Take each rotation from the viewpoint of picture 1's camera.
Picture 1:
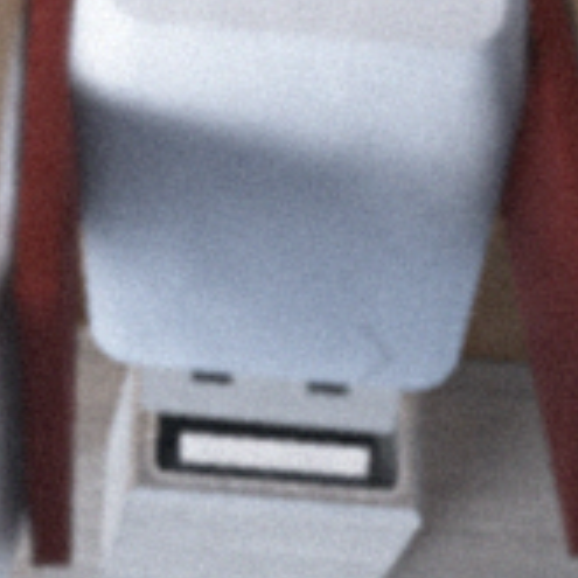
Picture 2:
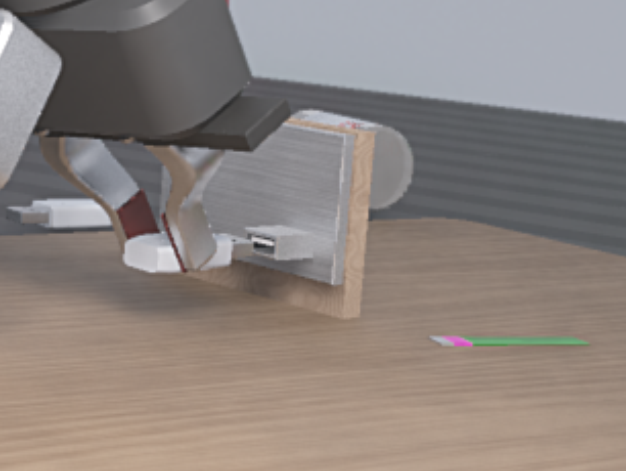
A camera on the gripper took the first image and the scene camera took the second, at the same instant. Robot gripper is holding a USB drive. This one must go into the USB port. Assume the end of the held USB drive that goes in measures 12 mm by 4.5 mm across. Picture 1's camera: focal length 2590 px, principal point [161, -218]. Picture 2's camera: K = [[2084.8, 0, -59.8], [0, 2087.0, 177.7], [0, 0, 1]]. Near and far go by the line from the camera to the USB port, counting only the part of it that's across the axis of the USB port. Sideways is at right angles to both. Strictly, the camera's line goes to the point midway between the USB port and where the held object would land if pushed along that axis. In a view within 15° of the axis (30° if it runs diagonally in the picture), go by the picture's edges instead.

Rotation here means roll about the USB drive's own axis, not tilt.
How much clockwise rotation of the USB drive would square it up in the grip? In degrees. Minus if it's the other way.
-6.6
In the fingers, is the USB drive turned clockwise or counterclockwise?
clockwise
